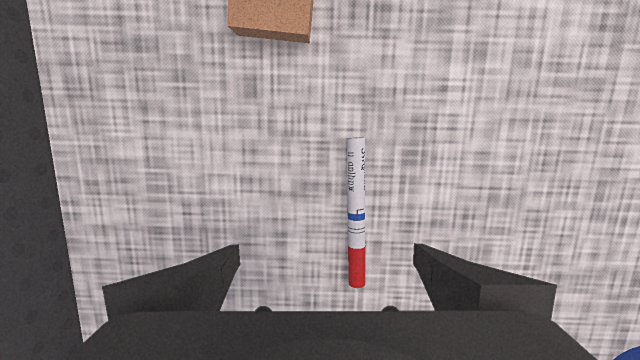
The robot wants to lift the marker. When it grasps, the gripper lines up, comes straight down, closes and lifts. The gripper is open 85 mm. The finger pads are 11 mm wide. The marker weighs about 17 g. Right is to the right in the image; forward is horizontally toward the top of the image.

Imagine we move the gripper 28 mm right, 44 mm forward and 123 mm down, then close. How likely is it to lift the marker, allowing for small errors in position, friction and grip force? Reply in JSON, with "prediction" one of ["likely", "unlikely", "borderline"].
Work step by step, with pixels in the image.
Open fingertips: (309, 143) and (406, 142)
Their height above the table: 9 mm
Way in: clear.
The fingers overlap it by 7 mm from their tips.
Width at the pads: 15 mm
Once gripped, the pads press on it about 5° from head-on.
Weight: about 17 g
Center of mass: (356, 214), 67 mm horizontally from the middle of where it's gripped
The pads can hold that.
Answer: {"prediction": "likely"}
